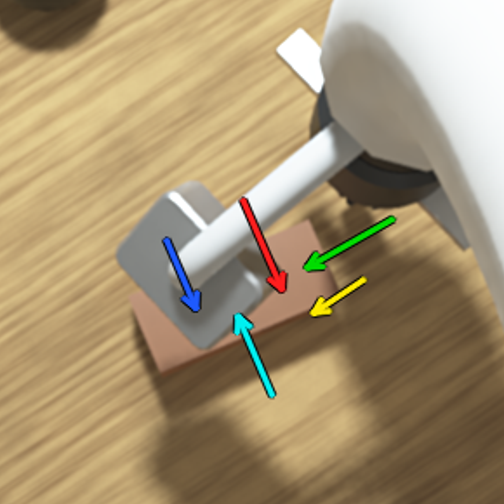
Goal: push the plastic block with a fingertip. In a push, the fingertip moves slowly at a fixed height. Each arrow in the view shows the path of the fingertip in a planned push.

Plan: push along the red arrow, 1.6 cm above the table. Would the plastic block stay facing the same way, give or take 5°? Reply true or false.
false
